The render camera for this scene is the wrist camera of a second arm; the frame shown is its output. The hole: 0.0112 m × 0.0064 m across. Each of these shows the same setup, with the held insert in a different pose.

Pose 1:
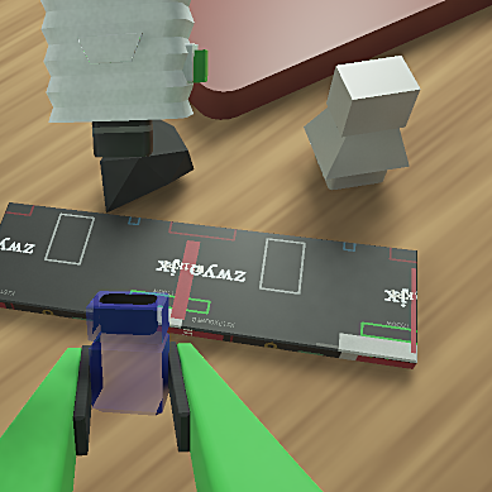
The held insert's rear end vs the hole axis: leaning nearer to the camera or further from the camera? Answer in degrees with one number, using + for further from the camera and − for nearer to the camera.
0
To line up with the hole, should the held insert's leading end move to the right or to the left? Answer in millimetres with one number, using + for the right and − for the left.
0.0
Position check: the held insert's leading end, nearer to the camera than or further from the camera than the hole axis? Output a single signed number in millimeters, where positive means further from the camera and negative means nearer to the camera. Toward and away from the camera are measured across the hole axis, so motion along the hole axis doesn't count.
0.0
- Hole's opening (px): [128, 298]
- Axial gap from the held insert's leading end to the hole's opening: 26.9 mm

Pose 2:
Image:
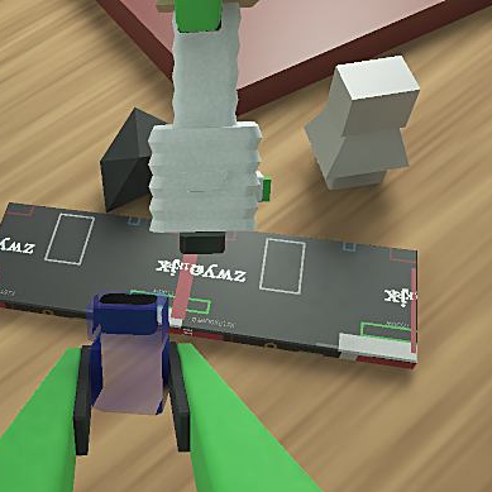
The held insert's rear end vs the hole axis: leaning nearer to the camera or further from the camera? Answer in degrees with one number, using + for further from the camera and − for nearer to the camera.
0
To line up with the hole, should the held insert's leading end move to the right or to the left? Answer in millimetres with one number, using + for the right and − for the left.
-15.8
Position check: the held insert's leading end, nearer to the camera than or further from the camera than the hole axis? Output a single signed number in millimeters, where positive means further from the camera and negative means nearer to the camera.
+28.7
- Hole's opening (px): [128, 298]
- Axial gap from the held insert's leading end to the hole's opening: 1.9 mm

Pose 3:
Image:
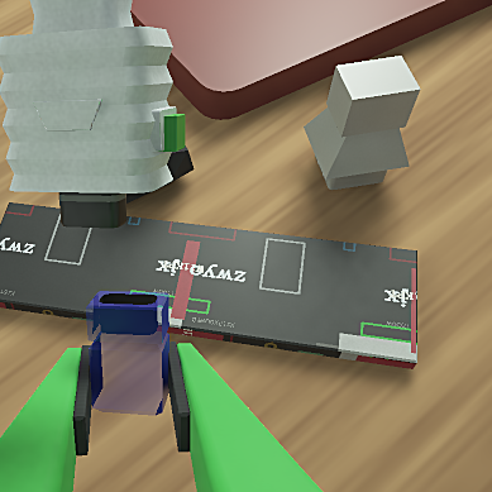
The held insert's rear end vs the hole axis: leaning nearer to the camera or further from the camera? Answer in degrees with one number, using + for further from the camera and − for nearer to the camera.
0
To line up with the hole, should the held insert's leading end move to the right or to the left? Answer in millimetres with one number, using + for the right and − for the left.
+5.5
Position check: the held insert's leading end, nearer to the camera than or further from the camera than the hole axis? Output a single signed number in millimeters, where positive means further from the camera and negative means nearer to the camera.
-15.9
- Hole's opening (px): [128, 298]
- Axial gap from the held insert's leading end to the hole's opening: 18.2 mm
